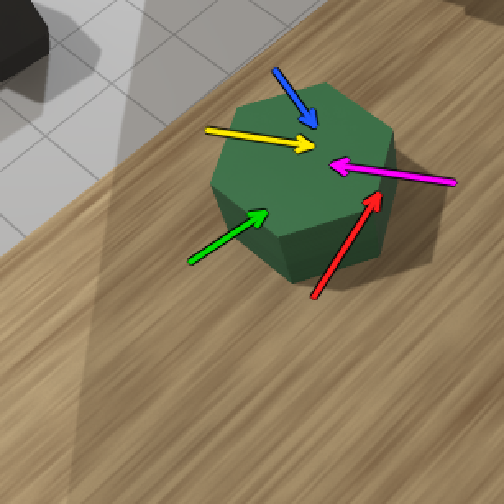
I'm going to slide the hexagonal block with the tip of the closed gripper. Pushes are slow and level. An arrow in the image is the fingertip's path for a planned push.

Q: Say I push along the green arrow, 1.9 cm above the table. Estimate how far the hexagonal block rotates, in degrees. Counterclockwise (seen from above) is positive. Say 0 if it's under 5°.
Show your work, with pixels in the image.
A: The push goes from (190, 261) to (264, 212).
In the image, it goes mostly right.
The center of mass is at (309, 182).
The push's line passes through the center of mass.
Pushing right, through the center of mass, slides it with almost no turn.
Answer: 0
